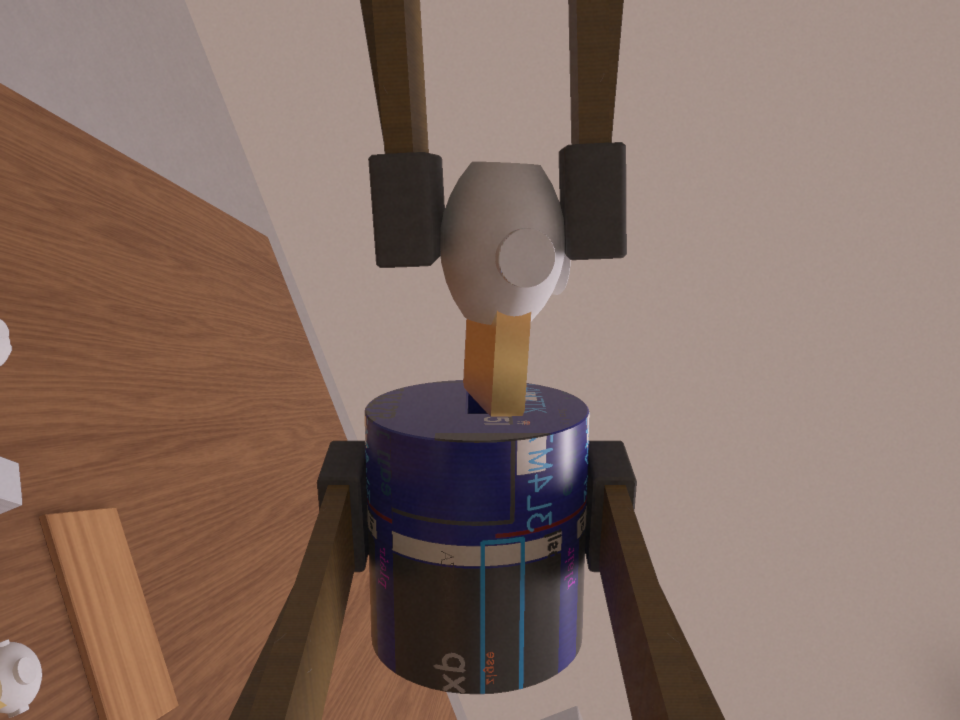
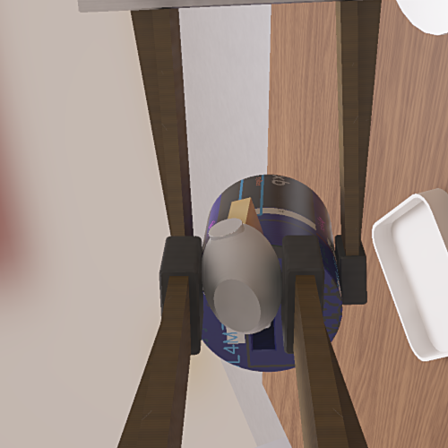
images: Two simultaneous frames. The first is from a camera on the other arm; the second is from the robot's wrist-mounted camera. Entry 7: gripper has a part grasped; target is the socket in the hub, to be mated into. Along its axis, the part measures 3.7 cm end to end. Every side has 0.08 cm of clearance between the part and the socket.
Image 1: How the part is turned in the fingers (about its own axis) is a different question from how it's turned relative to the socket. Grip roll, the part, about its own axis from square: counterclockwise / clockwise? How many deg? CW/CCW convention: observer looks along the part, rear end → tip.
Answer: Counterclockwise, 18°

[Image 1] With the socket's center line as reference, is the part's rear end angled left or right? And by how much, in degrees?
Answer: Right, 3°

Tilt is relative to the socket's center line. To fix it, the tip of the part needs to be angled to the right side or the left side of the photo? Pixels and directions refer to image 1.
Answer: It needs to be angled to the right side.

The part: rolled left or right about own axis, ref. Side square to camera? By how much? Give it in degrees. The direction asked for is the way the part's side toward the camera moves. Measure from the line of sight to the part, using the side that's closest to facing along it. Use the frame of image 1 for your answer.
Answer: Right, 16°

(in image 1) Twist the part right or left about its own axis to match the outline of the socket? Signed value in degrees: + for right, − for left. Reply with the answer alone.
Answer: -14

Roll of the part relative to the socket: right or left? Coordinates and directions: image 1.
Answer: Right

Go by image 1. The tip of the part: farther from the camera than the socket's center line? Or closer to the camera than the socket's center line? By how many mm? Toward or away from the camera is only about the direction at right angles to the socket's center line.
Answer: Closer, 39 mm

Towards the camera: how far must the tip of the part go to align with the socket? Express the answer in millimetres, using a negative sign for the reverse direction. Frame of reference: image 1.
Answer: -39

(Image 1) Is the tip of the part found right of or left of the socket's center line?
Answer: Right

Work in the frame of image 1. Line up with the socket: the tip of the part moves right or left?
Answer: Left

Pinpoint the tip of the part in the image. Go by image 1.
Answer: (491, 401)

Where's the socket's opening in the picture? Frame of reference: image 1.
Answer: (484, 400)

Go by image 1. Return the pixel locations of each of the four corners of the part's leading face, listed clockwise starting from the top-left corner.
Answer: (464, 388), (492, 387), (522, 416), (490, 416)

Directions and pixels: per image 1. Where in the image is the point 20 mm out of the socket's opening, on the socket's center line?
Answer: (484, 306)

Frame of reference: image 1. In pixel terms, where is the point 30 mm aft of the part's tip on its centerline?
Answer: (502, 213)

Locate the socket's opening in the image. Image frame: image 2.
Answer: (262, 324)

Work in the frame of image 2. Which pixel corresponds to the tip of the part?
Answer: (251, 227)

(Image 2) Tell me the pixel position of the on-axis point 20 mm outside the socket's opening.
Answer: (261, 366)

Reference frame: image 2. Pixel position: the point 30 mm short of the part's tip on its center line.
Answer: (240, 287)

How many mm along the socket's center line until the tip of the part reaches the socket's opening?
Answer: 11 mm

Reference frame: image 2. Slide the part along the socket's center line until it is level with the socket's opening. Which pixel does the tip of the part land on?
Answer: (252, 209)

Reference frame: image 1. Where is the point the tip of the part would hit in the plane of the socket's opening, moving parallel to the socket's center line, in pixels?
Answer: (491, 463)
